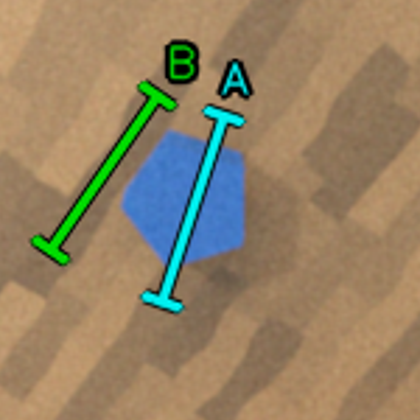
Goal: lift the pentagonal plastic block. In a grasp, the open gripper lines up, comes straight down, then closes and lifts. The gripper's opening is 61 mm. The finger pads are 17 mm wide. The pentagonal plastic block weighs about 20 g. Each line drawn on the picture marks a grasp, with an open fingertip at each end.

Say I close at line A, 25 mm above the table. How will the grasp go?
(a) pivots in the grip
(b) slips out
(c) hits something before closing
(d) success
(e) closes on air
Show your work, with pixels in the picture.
Open fingertips: [162, 301] and [224, 116]
Way in: clear.
Between the pads: nothing. They close 3 mm short of it.
Answer: e
